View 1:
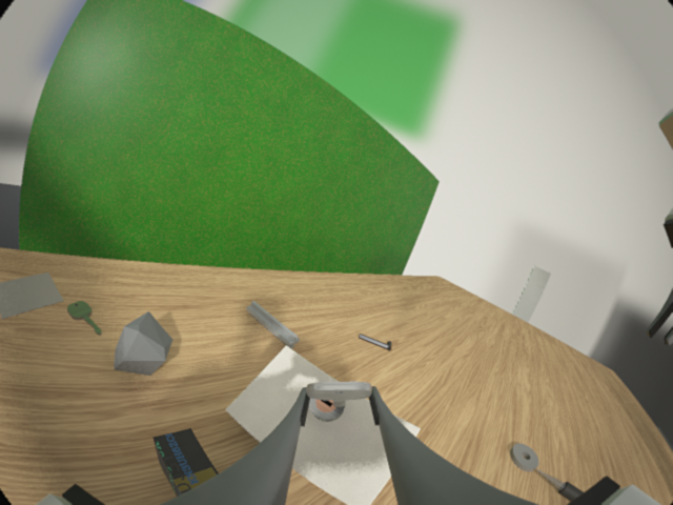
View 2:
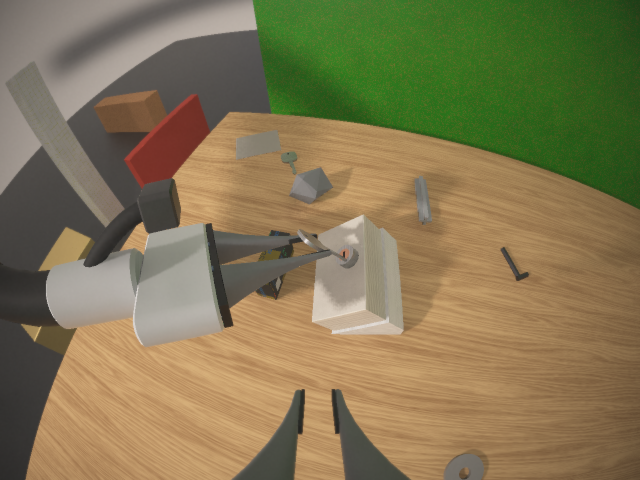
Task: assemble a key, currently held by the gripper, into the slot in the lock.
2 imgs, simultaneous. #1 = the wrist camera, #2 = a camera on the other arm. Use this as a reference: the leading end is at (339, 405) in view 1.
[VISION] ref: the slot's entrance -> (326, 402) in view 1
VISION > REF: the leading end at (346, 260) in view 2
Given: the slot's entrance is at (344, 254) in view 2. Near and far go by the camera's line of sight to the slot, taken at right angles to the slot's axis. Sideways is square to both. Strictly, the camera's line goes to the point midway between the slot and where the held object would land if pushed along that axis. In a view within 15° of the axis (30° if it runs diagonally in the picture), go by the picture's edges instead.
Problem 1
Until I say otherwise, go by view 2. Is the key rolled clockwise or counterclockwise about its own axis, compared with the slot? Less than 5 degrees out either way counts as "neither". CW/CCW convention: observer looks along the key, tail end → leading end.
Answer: Counterclockwise
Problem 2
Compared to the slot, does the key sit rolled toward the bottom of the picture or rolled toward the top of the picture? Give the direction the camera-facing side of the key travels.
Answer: Up
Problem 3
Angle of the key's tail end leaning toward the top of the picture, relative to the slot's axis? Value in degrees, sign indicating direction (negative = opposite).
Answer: -4
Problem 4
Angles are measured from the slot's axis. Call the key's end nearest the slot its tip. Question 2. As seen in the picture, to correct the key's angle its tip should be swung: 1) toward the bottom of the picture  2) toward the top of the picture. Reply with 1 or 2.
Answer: 1
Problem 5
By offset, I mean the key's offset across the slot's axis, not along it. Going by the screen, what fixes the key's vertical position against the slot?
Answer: Bring it higher
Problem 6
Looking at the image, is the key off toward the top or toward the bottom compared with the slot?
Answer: It's off toward the bottom of the image.
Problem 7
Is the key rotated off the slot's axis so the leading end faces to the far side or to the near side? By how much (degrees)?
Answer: 1 degree to the near side
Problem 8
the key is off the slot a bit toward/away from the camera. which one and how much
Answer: toward, 6.8 mm
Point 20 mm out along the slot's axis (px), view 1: (324, 393)
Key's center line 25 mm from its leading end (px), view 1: (339, 398)
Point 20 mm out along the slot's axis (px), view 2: (330, 244)
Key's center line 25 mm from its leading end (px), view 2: (326, 249)
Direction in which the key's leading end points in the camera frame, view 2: [0.70, 0.40, 0.59]
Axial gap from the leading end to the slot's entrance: 0.2 mm
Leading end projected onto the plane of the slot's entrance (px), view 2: (346, 260)
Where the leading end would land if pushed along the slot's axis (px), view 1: (339, 405)
